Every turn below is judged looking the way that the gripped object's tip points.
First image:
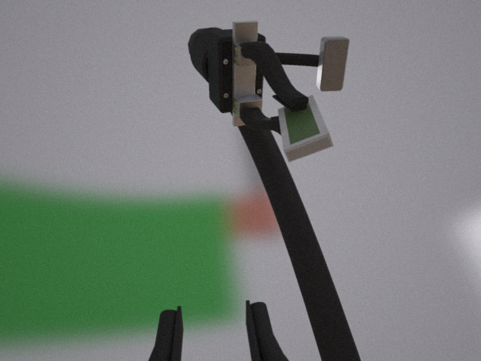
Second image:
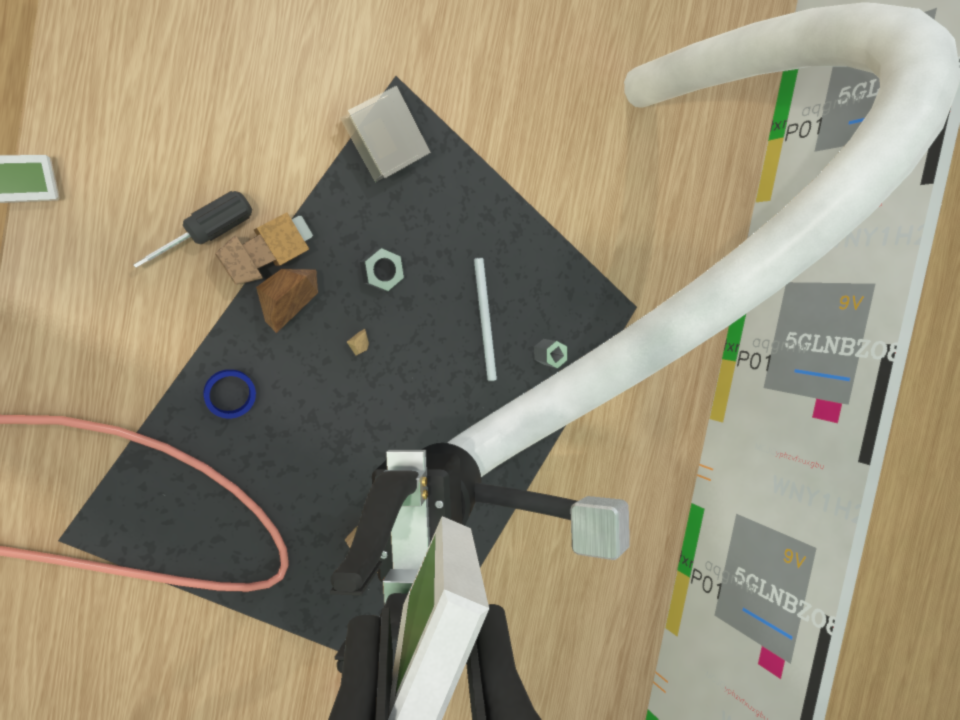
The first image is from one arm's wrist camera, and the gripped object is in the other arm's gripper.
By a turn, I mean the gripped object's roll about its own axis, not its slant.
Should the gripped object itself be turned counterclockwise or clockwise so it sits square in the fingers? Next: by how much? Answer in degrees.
27° counterclockwise
